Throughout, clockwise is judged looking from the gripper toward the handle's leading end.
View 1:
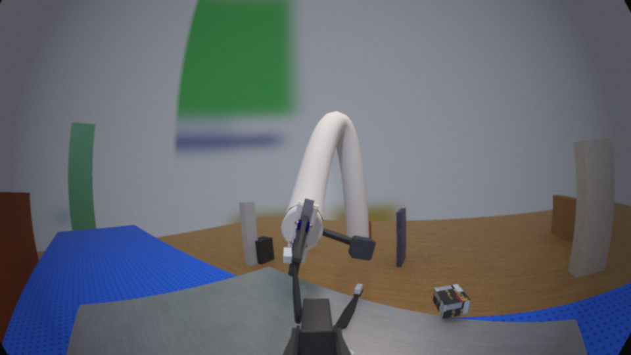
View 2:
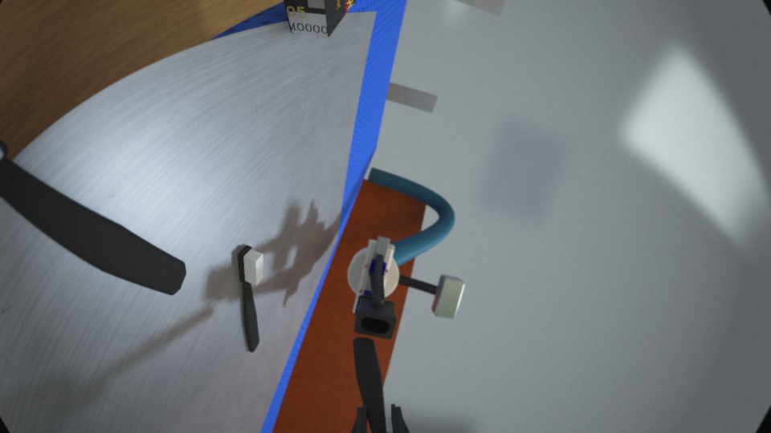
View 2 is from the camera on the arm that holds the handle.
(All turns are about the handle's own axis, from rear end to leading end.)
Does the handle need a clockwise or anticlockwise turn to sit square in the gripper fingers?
anticlockwise

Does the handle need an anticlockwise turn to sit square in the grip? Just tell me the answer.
yes
